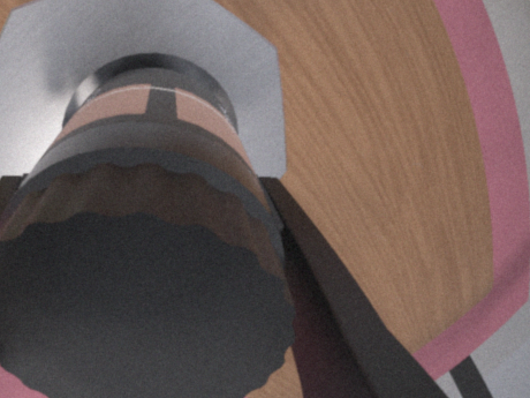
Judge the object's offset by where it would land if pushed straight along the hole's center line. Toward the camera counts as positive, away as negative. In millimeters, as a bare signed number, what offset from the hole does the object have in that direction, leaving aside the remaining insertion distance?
2
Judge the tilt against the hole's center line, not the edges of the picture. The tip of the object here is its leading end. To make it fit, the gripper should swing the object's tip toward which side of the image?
Left
